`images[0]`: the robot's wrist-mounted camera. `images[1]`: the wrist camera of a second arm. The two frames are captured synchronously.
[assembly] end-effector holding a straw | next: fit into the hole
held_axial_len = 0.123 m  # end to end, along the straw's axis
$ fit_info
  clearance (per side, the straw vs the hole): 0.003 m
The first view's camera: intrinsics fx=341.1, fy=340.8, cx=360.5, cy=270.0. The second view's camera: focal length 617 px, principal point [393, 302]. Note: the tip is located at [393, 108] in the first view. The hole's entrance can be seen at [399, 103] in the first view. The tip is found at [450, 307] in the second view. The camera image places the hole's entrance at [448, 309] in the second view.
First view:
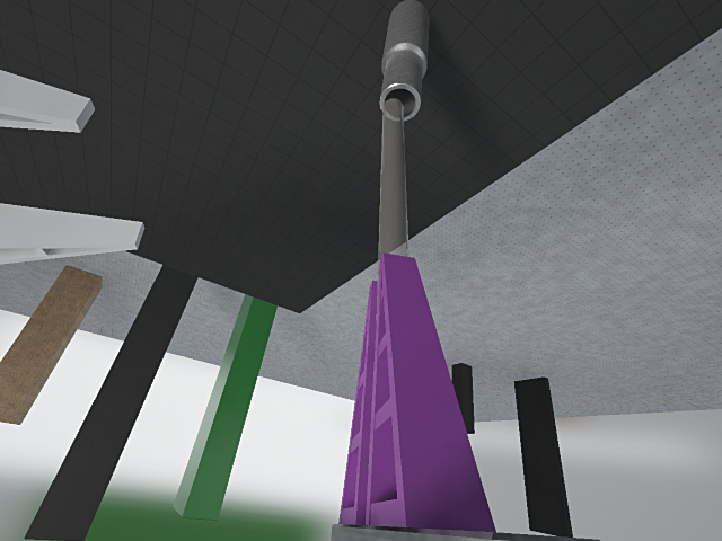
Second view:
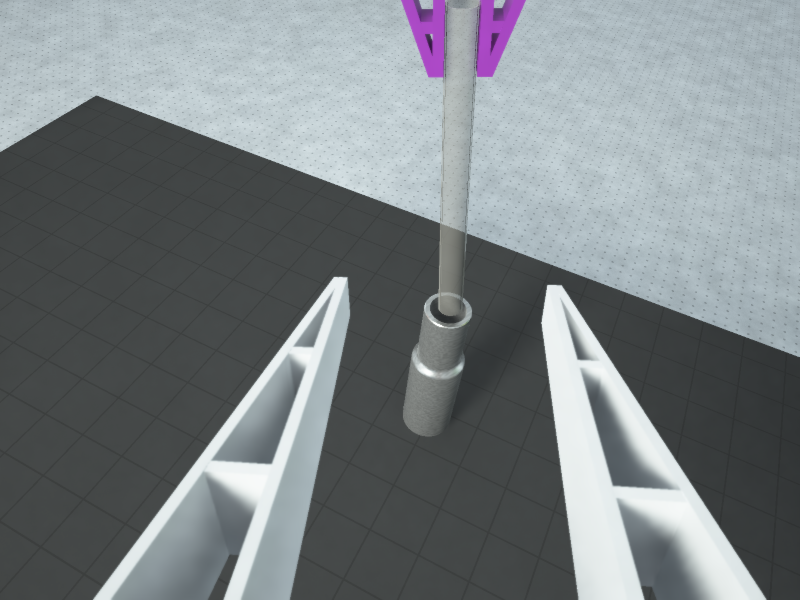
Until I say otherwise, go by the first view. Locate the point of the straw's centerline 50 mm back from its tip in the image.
[393, 170]
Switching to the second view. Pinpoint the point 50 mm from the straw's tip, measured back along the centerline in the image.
[454, 211]
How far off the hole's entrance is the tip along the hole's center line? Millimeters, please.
5 mm
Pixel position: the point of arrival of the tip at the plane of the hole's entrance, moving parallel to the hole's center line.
[448, 314]
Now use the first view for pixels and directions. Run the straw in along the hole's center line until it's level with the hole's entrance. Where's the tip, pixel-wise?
[393, 102]
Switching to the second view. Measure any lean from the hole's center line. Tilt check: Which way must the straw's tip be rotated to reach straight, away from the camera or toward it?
The tip must be rotated 2.0° away from the camera.
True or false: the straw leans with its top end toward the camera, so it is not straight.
False
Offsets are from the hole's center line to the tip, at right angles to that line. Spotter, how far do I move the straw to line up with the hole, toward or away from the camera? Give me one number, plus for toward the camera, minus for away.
-3 mm
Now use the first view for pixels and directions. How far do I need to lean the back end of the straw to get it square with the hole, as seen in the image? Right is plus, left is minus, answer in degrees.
-3.9°
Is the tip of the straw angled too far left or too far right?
Too far left
